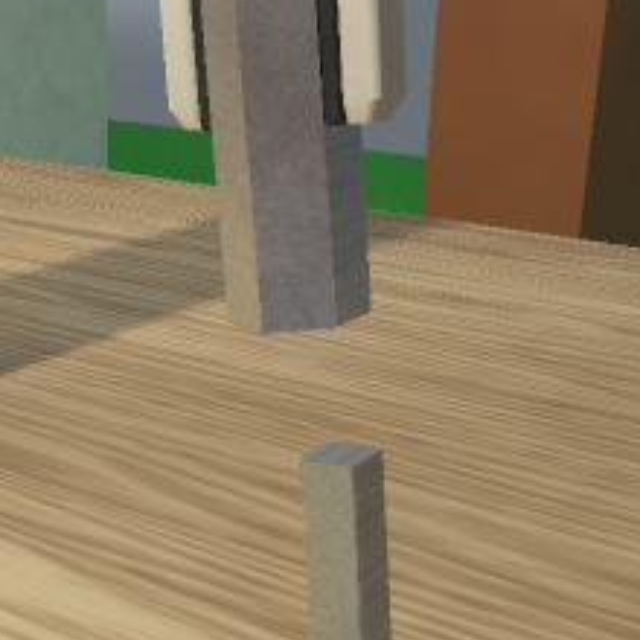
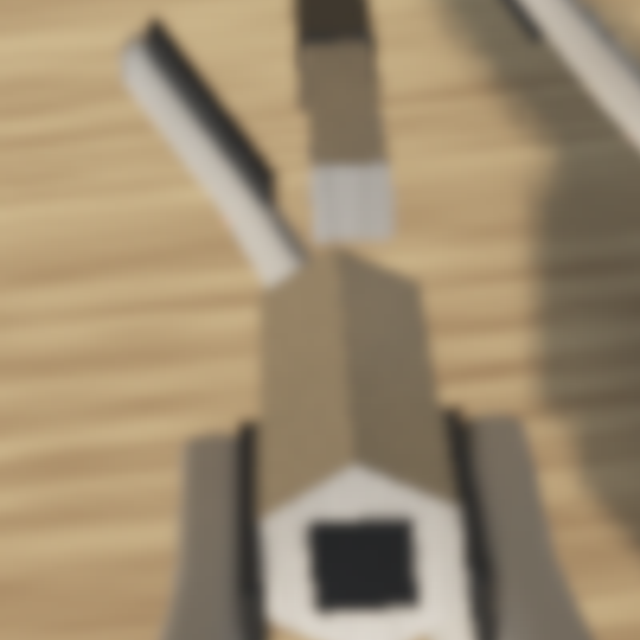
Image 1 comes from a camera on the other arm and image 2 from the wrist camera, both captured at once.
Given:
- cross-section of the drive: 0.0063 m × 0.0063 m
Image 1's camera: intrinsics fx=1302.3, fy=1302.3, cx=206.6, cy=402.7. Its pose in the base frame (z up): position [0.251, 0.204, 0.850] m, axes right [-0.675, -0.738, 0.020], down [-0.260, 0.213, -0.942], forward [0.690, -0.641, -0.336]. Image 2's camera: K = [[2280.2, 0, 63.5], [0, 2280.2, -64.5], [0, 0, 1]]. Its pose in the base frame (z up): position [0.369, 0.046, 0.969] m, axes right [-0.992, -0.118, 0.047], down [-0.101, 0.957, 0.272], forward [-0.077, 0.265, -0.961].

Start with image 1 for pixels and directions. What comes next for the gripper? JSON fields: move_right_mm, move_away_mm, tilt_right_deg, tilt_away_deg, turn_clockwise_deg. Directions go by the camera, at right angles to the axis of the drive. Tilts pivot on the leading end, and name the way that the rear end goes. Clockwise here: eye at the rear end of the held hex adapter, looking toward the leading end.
{"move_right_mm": 3.2, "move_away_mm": 2.2, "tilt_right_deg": 1, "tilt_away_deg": 1, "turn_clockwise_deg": 2}
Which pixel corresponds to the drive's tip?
x=340, y=453
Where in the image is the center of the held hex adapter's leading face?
x=299, y=318
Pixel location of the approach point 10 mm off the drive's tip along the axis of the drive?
x=335, y=356
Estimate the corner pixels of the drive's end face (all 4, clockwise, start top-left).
x=297, y=459, x=329, y=441, x=384, y=448, x=353, y=467
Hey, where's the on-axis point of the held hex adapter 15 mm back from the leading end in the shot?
x=288, y=159
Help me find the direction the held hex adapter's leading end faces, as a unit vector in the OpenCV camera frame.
[0.09, 0.96, 0.28]
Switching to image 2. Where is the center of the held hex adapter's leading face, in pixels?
x=342, y=327
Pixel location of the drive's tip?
x=352, y=203
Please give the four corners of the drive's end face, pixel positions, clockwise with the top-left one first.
x=309, y=168, x=390, y=163, x=394, y=238, x=314, y=242
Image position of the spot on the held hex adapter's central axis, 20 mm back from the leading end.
x=354, y=467
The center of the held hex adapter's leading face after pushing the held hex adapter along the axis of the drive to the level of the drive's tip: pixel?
x=335, y=245
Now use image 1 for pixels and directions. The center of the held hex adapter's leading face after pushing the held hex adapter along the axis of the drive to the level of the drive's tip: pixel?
x=308, y=462
